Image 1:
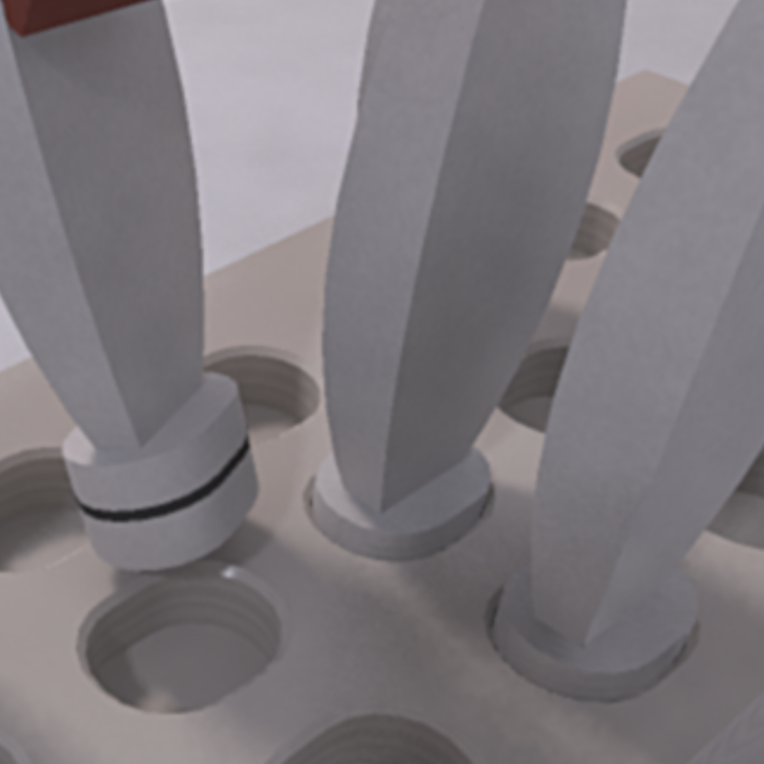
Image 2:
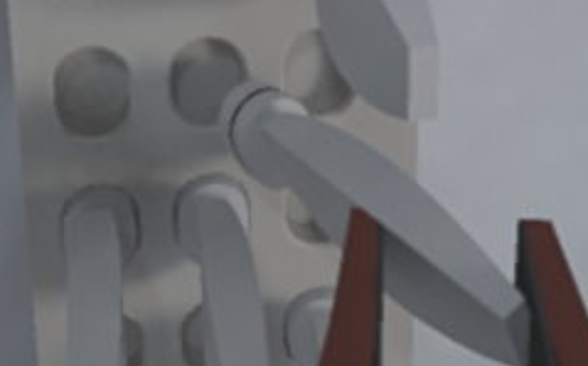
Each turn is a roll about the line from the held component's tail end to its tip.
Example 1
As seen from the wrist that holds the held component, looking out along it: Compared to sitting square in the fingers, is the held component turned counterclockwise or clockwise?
counterclockwise
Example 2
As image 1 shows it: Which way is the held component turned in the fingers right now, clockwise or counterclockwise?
counterclockwise
